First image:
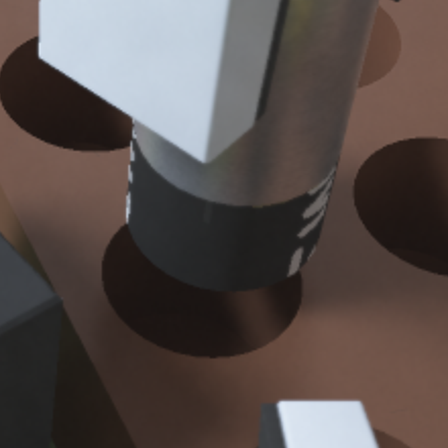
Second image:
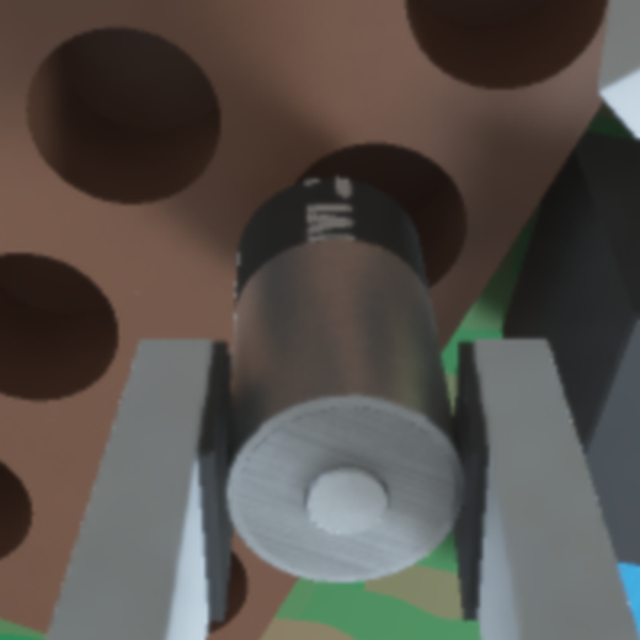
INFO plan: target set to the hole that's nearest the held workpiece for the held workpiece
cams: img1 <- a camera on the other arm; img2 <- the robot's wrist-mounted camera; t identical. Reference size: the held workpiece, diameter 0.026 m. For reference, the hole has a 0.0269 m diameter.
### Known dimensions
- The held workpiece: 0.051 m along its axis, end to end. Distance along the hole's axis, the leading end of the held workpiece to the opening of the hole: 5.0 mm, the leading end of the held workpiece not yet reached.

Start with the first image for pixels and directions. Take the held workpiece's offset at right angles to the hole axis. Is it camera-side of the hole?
No.

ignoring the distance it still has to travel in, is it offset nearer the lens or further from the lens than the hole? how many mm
further from the lens, 6.8 mm

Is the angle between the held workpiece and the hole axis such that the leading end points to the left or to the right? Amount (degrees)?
right, 1°

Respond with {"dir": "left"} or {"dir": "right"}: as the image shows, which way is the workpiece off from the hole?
{"dir": "right"}

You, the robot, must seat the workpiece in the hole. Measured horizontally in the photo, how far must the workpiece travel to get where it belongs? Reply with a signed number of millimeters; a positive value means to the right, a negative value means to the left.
-1.1 mm
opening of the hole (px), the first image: (202, 276)
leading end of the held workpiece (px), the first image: (223, 215)
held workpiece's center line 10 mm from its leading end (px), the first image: (231, 165)
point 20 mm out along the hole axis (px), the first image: (222, 172)
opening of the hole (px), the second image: (374, 226)
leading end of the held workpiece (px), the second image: (329, 258)
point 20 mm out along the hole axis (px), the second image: (377, 301)
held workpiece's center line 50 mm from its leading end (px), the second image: (346, 495)
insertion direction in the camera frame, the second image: [0.00, -0.47, 0.88]
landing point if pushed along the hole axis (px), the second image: (329, 240)
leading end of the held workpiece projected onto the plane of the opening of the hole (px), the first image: (218, 240)
